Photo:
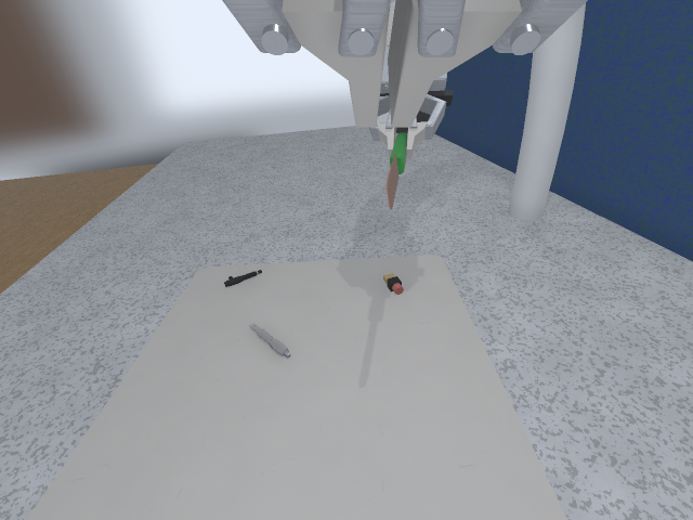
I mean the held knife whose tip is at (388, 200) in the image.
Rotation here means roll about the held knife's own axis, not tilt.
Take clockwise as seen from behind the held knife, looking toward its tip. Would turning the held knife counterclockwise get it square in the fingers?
yes
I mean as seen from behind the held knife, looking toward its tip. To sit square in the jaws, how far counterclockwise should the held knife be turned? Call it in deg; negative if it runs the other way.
7
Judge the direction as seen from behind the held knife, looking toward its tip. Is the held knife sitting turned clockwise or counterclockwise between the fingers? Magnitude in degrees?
clockwise, 7°
